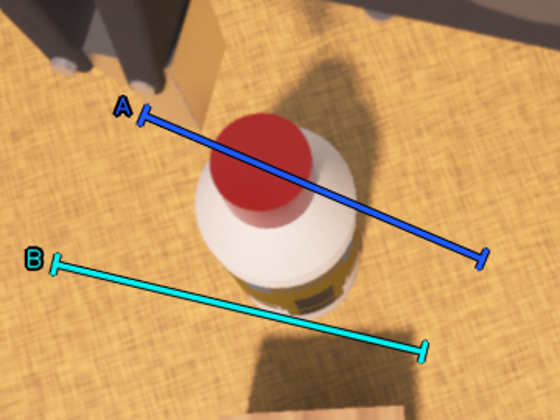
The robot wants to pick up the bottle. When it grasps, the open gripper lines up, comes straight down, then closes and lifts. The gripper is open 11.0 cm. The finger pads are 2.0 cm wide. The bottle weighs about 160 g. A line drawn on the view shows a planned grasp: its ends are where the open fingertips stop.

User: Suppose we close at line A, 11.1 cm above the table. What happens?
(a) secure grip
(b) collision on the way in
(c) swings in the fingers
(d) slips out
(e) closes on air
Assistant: a
